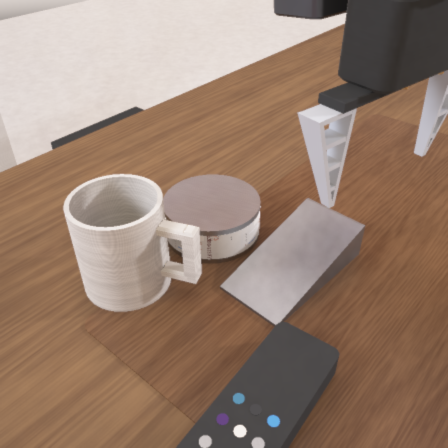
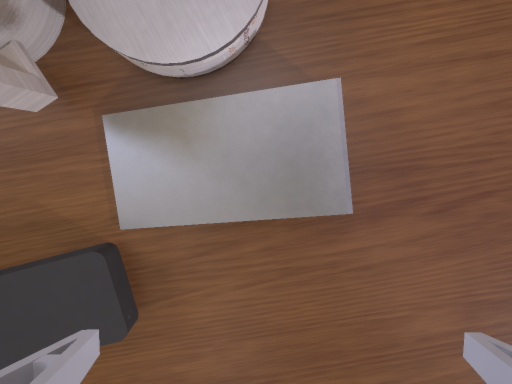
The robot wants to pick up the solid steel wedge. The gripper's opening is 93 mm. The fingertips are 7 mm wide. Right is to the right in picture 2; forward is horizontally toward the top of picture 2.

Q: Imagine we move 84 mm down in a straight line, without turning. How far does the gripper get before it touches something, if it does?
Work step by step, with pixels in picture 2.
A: Path of the gripper's tip: (281, 343) to (269, 253)
Height above the table: 103 mm to 18 mm
Nothing is in the way.
Answer: All the way
